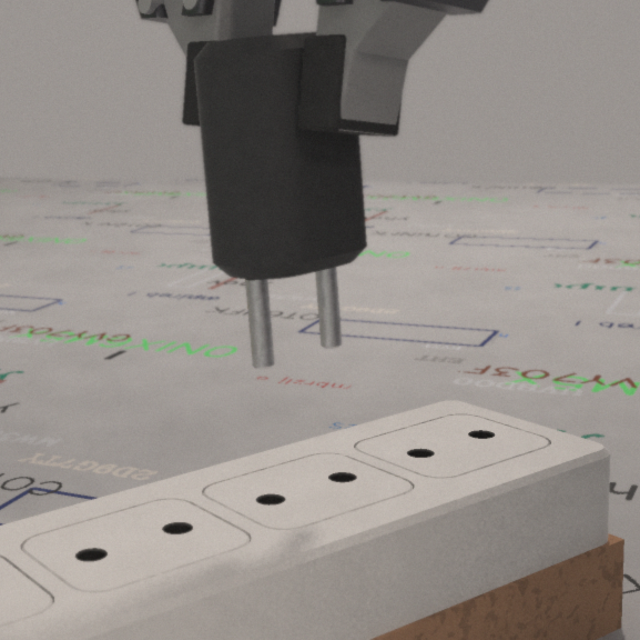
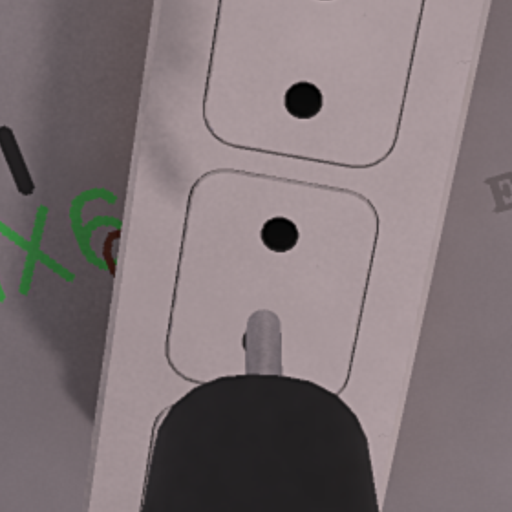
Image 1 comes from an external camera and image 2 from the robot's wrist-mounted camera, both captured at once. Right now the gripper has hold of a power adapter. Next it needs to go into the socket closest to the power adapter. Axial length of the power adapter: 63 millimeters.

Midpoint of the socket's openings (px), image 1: [307, 488]
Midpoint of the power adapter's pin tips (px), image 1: [298, 356]
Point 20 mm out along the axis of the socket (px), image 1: [304, 395]
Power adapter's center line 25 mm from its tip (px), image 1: [288, 233]
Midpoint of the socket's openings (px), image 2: [270, 289]
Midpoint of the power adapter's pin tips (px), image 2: [259, 390]
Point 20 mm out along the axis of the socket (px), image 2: [262, 361]
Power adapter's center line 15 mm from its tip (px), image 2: [258, 469]
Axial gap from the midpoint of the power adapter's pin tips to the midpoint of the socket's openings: 28.4 mm
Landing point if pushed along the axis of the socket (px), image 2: [271, 282]
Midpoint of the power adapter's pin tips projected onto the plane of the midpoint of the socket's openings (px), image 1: [302, 489]
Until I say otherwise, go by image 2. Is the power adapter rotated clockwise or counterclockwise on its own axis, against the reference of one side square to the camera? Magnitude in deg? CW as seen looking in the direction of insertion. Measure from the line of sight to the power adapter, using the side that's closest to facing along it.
3 deg clockwise
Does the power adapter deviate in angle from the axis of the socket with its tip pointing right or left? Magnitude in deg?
3 deg left
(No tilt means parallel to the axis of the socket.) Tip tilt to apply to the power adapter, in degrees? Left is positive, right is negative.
-3°
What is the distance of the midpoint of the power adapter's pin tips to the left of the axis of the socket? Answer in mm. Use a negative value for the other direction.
-0.1
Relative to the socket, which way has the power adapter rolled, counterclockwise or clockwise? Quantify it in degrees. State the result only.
6 deg counterclockwise
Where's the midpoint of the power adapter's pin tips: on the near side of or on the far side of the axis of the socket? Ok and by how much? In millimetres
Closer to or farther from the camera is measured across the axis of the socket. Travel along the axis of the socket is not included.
1.2 mm to the near side
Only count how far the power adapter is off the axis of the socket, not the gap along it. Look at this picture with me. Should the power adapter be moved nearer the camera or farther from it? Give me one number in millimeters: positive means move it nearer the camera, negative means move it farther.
-1.2 mm
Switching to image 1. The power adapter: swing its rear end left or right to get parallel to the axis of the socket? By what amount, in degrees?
3 deg right
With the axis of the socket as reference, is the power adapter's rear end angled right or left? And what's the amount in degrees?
3 deg left
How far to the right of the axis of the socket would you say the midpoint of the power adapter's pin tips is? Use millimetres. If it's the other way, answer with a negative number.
-0.9
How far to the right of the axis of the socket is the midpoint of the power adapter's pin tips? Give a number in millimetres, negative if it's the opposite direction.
-0.9
